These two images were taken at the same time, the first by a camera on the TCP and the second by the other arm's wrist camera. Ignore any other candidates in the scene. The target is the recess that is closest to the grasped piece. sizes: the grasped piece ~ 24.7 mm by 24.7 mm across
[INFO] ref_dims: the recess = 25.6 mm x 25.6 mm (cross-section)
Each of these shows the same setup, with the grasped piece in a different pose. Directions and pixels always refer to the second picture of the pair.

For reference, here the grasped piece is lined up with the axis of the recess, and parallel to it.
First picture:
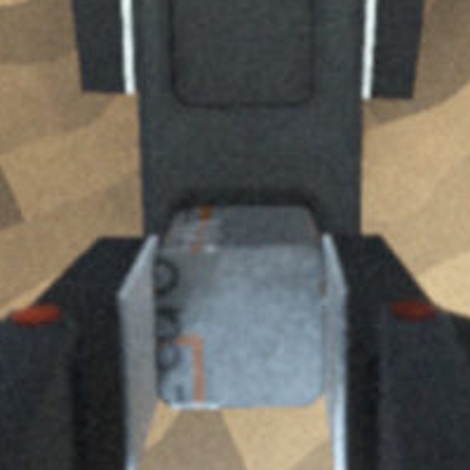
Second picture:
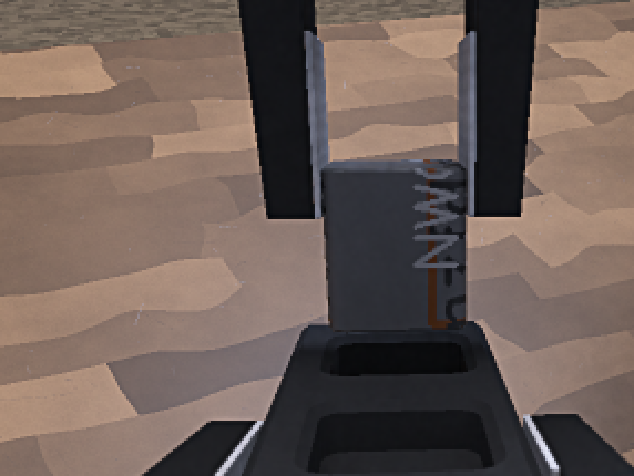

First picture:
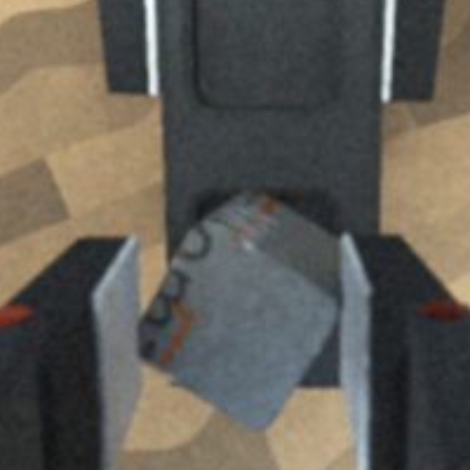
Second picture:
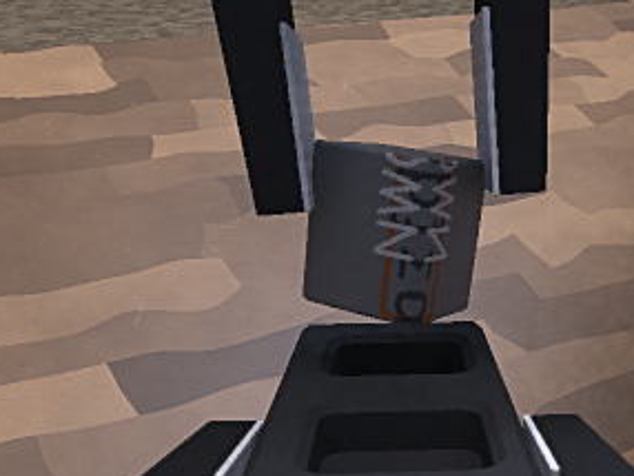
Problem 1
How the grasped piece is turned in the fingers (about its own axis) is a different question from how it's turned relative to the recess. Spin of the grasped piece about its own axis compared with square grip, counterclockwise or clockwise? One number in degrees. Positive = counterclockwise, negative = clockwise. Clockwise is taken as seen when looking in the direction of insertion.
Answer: -30
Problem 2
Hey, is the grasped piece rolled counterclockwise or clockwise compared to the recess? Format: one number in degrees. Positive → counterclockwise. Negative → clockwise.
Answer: -30
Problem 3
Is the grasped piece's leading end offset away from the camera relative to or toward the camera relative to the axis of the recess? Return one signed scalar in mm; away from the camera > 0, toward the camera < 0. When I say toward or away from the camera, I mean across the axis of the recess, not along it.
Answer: -0.3
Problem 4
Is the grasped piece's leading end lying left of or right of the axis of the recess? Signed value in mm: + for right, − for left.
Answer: -1.9
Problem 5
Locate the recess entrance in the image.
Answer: [398, 352]

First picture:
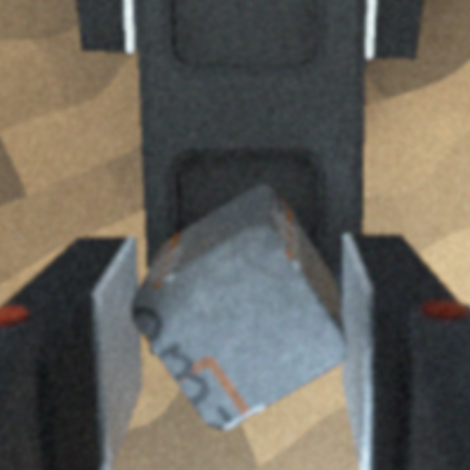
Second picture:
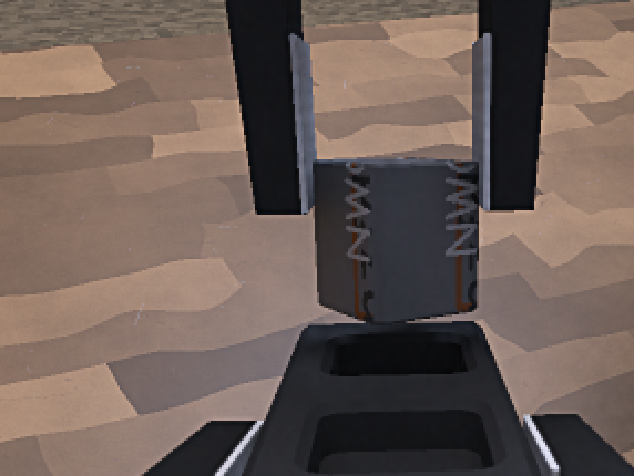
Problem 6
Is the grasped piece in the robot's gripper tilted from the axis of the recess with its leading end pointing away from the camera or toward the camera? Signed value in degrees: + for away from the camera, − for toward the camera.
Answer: -1
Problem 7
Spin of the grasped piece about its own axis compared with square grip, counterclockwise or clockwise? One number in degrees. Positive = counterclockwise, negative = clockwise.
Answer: 32
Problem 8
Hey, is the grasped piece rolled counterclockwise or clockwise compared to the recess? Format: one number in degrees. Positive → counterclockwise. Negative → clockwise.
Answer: 32
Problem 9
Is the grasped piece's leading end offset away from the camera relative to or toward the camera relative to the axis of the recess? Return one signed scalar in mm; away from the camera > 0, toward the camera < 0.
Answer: 6.5
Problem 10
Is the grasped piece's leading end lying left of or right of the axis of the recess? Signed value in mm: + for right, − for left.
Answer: -0.1
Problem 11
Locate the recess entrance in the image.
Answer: [398, 352]

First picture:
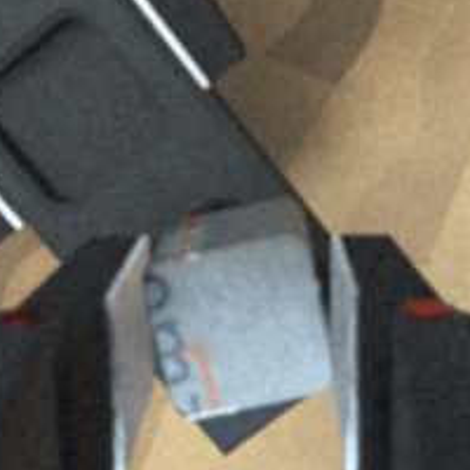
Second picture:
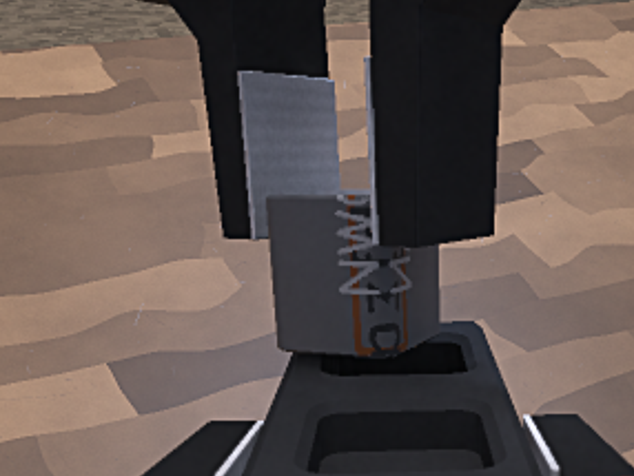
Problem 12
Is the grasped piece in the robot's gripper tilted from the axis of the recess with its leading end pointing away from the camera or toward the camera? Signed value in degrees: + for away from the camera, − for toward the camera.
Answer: -3
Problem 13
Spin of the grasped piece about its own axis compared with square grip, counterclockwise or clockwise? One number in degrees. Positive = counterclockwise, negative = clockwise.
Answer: 12
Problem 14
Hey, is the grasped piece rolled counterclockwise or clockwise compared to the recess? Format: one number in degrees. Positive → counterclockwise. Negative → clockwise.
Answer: -26
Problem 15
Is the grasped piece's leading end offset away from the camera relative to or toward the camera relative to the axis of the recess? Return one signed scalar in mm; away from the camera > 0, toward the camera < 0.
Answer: 0.0
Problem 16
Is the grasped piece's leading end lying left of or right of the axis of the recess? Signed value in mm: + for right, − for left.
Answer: -7.0
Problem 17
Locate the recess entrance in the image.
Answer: [398, 352]

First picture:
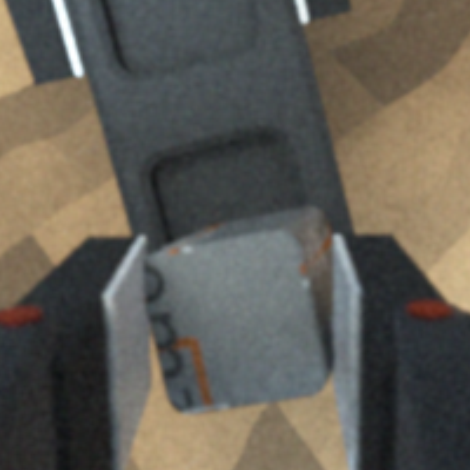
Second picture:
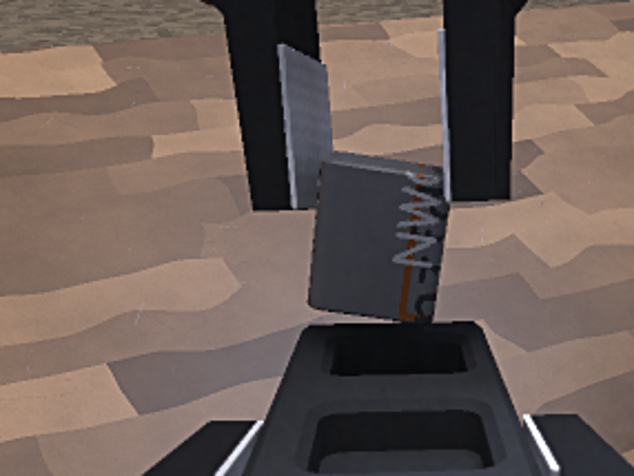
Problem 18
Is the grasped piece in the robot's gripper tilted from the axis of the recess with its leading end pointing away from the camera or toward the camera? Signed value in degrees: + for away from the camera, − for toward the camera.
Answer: 1
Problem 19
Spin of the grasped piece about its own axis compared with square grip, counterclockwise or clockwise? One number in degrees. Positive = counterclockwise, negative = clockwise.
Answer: 12
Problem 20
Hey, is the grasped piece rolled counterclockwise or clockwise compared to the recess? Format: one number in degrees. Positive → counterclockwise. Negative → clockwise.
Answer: -2
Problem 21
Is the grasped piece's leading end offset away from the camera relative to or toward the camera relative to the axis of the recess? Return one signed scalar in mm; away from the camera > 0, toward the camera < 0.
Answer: 13.4
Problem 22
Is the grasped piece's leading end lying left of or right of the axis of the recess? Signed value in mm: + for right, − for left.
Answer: -4.8
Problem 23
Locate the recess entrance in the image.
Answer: [398, 352]
